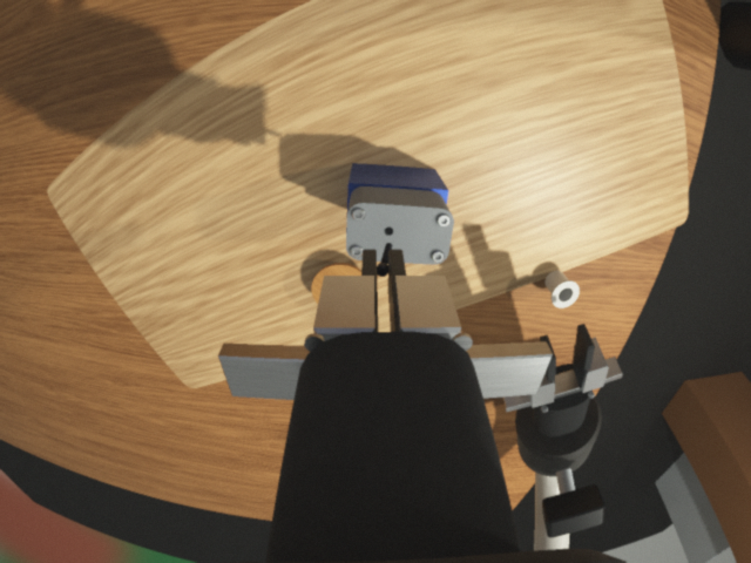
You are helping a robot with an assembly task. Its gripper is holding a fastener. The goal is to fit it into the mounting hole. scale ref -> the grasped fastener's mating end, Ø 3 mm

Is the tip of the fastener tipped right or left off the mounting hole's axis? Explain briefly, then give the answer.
Tip at (389, 245)
20 mm back along its center line: (382, 269)
If it were straight, that would be at (391, 269)
The difference has a component of 8.7 px left
At about 2.75 px/mm, that's 8.7 / 2.75 = 3.2 mm
Its rear end leans asin(3.2 / 20) = 9° that way, so its tip points right
Answer: right
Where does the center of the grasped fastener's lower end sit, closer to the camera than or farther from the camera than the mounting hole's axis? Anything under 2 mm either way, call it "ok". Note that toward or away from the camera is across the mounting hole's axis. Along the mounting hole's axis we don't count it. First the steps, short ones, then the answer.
Tip at (389, 245), mounting hole at (388, 231)
Gap along the axis ≈ 27.1 mm
Pushed straight in, it lands at (386, 220)
Its miss has a component of 10.7 px closer to the camera
Scale that way ≈ 1.92 px/mm
Offset = 10.7 / 1.92 = 5.6 mm
Answer: closer
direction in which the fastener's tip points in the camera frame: [0.16, -0.52, 0.84]
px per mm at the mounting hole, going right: 2.1
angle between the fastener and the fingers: 9 degrees
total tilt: 9 degrees
